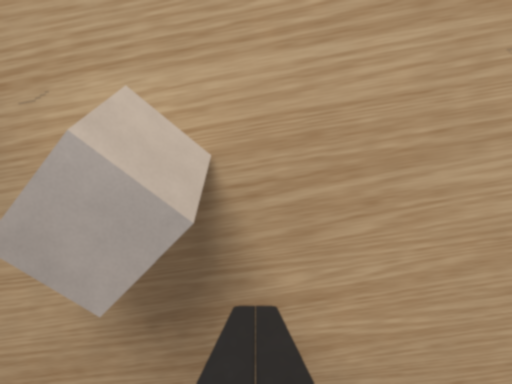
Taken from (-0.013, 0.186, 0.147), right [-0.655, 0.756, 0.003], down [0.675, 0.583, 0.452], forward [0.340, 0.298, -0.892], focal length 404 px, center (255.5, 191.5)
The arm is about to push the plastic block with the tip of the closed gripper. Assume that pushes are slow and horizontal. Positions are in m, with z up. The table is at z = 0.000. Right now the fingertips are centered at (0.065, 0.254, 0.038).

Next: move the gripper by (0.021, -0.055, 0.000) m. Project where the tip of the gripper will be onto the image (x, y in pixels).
(88, 266)

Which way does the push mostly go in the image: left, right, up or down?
left

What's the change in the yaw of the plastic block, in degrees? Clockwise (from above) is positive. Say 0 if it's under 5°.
34
